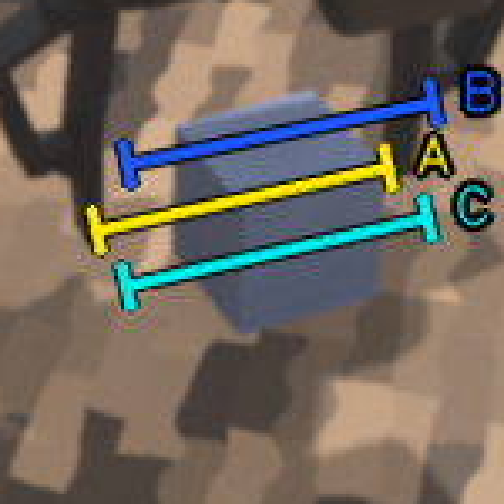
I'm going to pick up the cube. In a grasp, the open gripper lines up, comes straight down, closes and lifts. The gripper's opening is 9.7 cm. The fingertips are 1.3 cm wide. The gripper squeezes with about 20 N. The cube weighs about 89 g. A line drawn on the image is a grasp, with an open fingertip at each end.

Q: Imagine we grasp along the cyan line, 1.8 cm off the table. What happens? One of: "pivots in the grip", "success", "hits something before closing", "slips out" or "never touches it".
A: success
